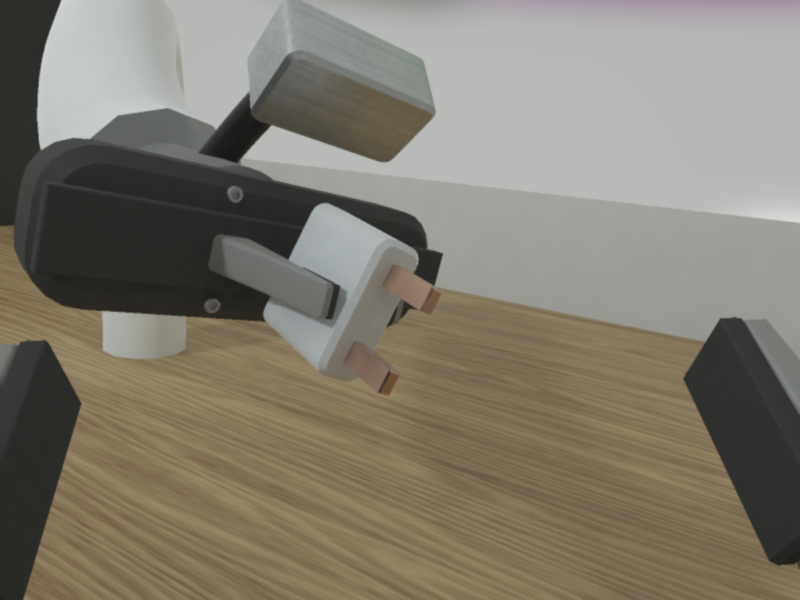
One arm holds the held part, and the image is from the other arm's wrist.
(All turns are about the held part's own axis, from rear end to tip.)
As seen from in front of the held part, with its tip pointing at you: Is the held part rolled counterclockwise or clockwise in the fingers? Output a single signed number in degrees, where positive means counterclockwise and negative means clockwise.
-11.8
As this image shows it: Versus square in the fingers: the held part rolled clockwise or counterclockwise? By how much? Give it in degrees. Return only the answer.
clockwise, 11.8 deg
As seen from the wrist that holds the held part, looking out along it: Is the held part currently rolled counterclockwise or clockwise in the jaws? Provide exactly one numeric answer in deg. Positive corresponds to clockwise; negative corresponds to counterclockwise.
-11.8
